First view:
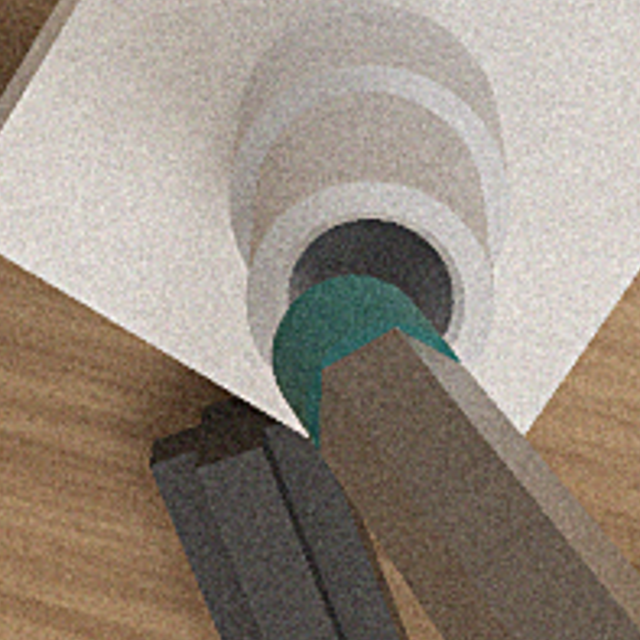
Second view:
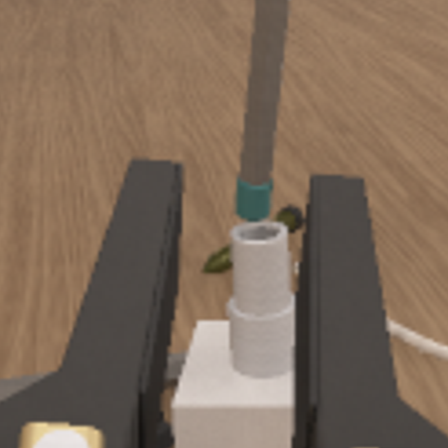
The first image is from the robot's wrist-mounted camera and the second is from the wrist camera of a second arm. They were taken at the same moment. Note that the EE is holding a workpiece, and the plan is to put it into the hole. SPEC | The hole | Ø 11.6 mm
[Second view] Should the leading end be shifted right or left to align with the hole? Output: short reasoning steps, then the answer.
Leading end at (251, 213), hole at (259, 231)
Gap along the axis ≈ 5.5 mm
Pushed straight in, it lands at (252, 231)
Its miss has a component of 6.5 px left
Scale that way ≈ 3.29 px/mm
Offset = 6.5 / 3.29 = 2.0 mm
So: right
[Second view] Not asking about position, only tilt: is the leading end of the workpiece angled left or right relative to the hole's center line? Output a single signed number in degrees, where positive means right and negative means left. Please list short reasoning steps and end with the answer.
Leading end at (251, 213)
50 mm back along its center line: (266, 64)
If it were straight, that would be at (243, 53)
The difference has a component of 22.2 px right
At about 3.43 px/mm, that's 22.2 / 3.43 = 6.5 mm
Its tail end leans asin(6.5 / 50) = 7° that way, so its leading end points left
So: -7
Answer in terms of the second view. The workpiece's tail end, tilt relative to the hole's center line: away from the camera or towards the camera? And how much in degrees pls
towards, 11°
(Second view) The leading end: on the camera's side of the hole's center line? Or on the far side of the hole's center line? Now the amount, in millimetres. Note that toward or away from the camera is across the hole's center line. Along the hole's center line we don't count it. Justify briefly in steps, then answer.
The second view: leading end at (251, 213), hole at (259, 231)
The first view: leading end at (347, 348), hole at (370, 302)
Let g be the gap along the axis, d the offset away from the second view's camera, and s the offset to the right in the second view
s ≈ -2.0 mm
In the second view it looks 5.4 mm out along the axis: 0.92 g + 0.39 d = 5.4
In the first view it looks -1.6 mm across the axis (right is positive): -0.9 d + 0.44 s = -1.6
Solving: g = 5.5 mm, d = 0.8 mm
So: far side, 0.8 mm
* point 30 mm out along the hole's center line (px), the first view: (372, 462)
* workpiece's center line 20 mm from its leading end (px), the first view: (418, 444)
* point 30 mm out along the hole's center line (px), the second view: (254, 136)
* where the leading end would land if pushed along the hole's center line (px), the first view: (347, 322)
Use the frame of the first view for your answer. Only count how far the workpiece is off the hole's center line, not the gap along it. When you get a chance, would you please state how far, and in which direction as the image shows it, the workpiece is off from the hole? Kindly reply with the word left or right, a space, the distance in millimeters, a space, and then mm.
left 1.6 mm
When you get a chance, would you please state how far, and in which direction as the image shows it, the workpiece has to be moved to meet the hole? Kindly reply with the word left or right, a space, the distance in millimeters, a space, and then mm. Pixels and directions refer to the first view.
right 1.6 mm
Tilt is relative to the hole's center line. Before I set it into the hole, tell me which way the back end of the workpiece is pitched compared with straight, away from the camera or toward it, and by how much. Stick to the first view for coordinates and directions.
Toward the camera by 2°
